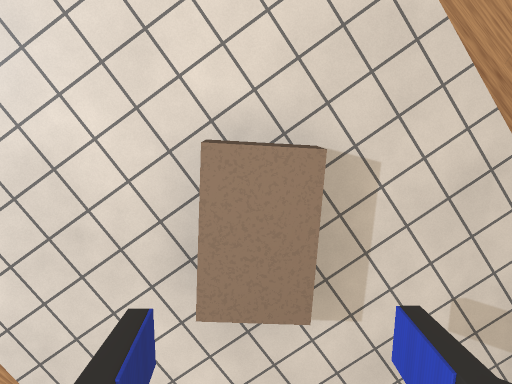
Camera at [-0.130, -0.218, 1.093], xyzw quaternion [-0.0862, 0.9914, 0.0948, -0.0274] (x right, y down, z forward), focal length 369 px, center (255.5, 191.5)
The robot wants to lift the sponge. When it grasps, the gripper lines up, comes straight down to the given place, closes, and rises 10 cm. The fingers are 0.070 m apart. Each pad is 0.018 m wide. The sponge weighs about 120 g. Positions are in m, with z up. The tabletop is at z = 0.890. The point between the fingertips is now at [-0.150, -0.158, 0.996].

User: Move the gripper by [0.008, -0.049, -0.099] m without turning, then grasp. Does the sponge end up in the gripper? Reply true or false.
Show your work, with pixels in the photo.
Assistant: Open fingertips: [195, 142] and [326, 143]
Their height above the table: 0.007 m
Way in: clear.
The fingers overlap it by 0.020 m from their tips.
Width at the pads: 0.060 m
Once gripped, the pads press on it head-on.
Weight: about 120 g
Center of mass: [257, 231], 0.045 m horizontally from the middle of where it's gripped
The pads can hold that.
Answer: true
